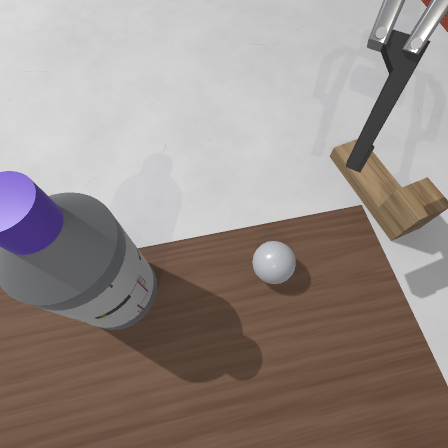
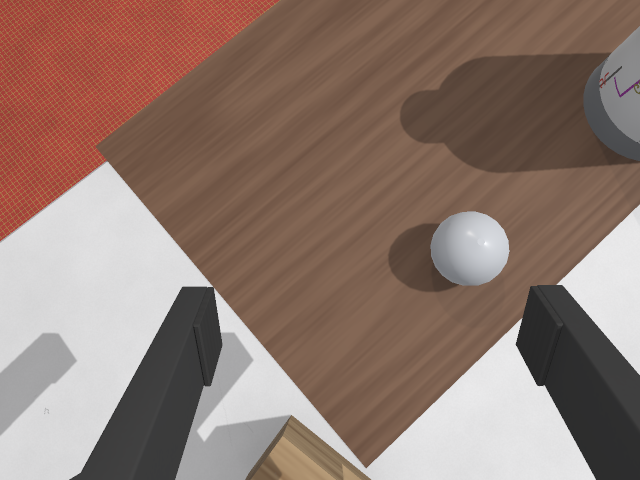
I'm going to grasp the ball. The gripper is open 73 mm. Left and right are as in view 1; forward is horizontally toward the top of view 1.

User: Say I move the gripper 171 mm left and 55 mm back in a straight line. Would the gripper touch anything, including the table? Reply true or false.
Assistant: true
